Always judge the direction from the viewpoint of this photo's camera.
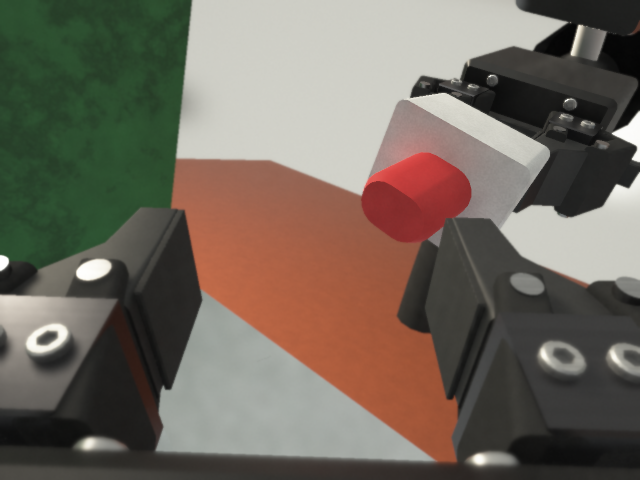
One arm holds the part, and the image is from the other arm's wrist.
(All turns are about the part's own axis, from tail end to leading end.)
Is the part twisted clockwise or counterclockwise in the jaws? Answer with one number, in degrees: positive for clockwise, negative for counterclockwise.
+8
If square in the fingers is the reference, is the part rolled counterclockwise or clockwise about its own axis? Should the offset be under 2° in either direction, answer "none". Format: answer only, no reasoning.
Clockwise
